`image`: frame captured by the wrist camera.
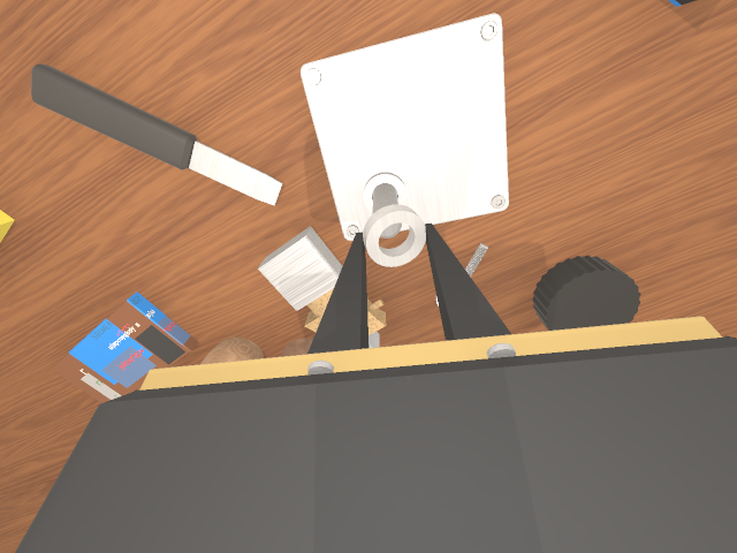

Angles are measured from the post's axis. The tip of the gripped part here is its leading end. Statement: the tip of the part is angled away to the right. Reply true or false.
false
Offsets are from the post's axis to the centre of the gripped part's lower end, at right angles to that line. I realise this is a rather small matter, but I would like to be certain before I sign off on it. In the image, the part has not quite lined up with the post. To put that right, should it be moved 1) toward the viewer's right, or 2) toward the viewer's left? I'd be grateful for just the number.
2
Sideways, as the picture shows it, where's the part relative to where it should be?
Too far right
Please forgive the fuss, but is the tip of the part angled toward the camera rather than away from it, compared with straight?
Yes
